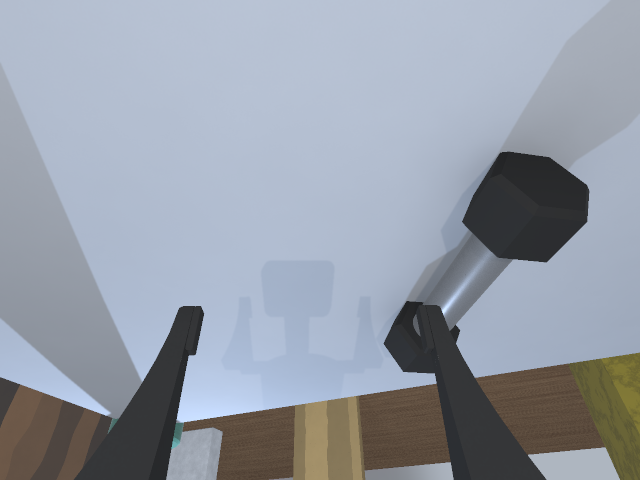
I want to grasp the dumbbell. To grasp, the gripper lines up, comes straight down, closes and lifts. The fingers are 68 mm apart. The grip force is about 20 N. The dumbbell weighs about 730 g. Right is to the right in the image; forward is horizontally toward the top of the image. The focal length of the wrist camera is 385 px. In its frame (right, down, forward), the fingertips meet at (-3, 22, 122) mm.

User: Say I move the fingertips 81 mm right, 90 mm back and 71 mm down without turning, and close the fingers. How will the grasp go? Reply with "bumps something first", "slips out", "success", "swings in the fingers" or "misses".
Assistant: success

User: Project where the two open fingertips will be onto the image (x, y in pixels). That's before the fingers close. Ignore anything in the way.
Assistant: (389, 282) and (498, 282)

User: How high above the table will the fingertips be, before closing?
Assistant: 16 mm

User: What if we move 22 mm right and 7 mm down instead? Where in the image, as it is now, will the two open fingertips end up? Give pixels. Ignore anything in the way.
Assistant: (273, 289) and (478, 289)

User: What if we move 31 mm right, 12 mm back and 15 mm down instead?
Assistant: (304, 287) and (487, 286)

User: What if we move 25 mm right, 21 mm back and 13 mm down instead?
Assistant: (289, 306) and (466, 305)

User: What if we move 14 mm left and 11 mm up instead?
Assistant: (150, 342) and (378, 341)

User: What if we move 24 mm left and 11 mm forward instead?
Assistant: (111, 291) and (342, 290)

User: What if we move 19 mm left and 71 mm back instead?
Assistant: (197, 390) and (346, 389)

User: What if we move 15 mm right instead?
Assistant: (249, 308) and (462, 307)
